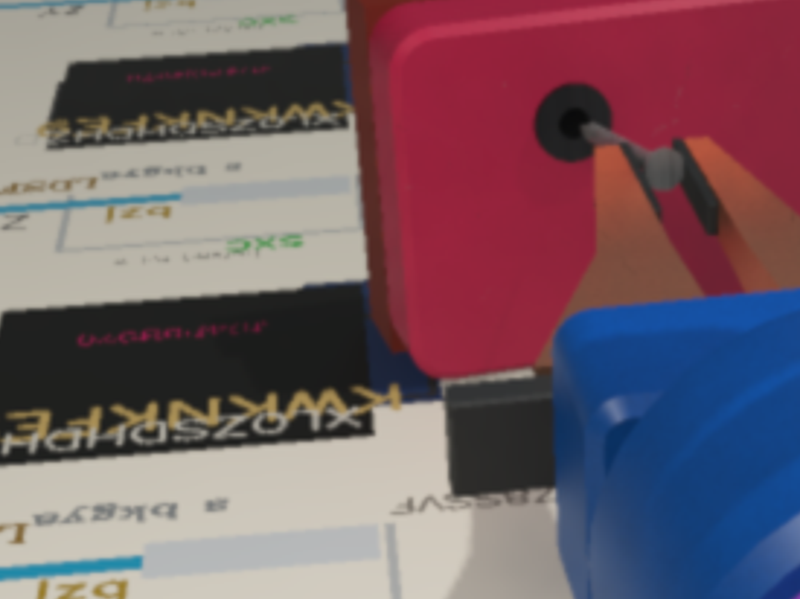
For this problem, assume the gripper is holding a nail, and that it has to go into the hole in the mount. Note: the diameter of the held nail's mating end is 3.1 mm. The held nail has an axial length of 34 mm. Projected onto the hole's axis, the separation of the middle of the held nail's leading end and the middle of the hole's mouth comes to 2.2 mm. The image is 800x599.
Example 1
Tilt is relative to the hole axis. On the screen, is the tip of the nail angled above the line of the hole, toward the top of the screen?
No
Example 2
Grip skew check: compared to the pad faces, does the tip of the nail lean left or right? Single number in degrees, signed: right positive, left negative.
-13.7
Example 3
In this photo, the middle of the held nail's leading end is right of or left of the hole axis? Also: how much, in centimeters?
0.06 cm right
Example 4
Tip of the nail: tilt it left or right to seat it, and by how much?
Right by 7.0°
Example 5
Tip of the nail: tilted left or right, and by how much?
Left by 7.0°
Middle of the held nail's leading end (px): (581, 127)
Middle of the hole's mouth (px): (574, 123)
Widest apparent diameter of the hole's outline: 33 px
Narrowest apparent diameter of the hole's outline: 30 px
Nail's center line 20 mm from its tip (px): (629, 151)
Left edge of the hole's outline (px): (558, 125)
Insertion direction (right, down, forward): [-0.29, -0.45, 0.85]
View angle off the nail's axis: 26.6 degrees
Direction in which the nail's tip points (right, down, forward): [-0.40, -0.36, 0.84]
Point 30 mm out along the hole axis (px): (626, 177)
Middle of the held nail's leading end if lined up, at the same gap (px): (578, 127)
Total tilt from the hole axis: 8.3 degrees
